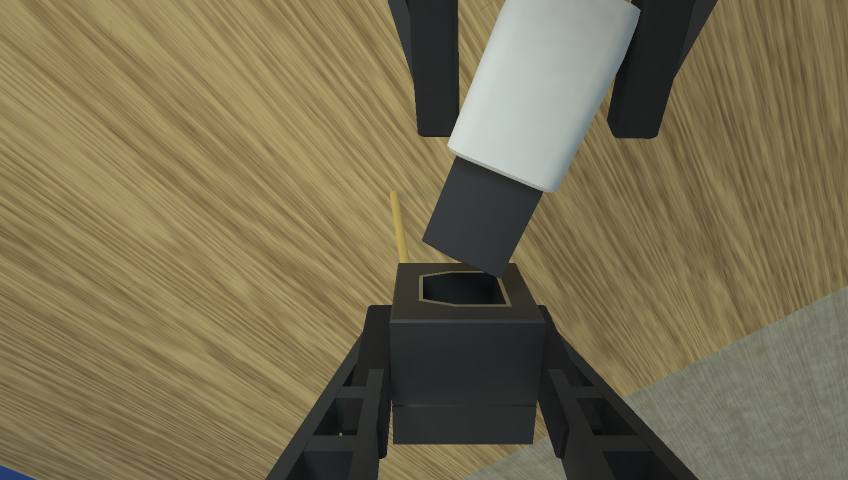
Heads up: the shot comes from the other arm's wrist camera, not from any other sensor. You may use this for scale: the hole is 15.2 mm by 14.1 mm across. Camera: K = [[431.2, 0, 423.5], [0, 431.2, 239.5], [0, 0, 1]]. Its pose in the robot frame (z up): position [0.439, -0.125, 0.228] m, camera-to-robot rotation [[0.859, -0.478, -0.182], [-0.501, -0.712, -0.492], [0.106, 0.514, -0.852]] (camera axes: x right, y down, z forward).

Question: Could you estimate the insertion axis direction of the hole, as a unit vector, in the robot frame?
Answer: [-0.51, -0.84, 0.19]
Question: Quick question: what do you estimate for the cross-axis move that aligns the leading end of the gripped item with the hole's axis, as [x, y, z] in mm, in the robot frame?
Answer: [0.2, -0.8, -2.8]
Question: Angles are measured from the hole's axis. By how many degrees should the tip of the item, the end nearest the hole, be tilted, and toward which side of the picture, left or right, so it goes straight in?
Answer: 21° to the right
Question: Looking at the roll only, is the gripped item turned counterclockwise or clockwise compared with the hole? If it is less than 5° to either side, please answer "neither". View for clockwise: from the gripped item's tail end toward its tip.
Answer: clockwise
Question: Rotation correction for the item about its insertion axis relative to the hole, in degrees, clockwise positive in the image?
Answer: -10
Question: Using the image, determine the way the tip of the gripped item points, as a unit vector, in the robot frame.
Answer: [-0.78, -0.61, 0.12]
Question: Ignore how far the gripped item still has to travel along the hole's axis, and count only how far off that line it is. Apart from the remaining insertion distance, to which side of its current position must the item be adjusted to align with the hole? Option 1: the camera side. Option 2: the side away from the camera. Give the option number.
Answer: 2
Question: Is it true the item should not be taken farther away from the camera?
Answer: No
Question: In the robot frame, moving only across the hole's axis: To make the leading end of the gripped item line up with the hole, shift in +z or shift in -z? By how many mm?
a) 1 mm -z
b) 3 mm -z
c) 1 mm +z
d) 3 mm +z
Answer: b
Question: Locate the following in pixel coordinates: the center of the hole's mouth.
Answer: (461, 287)
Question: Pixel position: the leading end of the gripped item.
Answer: (462, 249)
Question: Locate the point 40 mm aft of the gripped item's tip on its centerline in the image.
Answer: (564, 22)
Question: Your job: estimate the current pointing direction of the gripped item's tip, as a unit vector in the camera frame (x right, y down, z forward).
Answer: [-0.36, 0.87, 0.34]
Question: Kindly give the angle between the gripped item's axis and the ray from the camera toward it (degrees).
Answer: 71°
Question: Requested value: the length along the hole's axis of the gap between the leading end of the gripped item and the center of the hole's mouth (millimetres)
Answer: 9 mm
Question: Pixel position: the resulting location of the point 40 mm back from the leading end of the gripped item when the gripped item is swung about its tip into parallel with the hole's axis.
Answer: (470, 3)
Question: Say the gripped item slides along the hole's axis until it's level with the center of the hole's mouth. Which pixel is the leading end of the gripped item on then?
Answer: (461, 294)
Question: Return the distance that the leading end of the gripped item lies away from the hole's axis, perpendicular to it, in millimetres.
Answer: 3 mm
